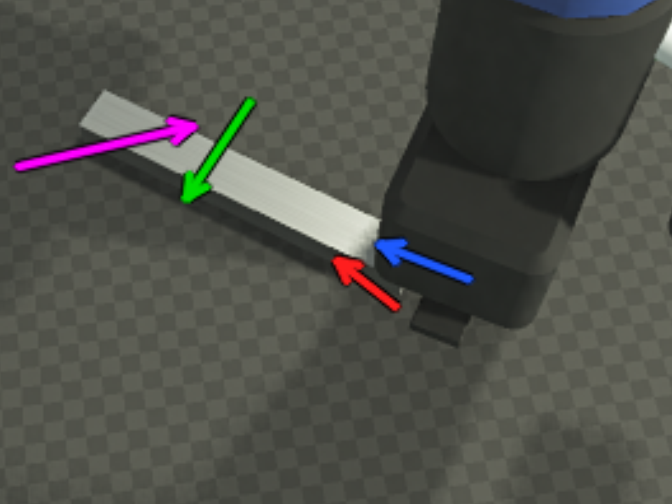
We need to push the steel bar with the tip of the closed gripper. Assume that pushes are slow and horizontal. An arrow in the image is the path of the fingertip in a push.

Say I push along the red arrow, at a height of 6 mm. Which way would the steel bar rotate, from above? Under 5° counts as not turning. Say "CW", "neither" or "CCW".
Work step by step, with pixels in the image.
The push goes from (396, 306) to (337, 260).
In the image, it goes mostly left.
The center of mass is at (247, 189).
The push's line passes through the center of mass.
Pushing left, through the center of mass, slides it with almost no turn.
Answer: neither
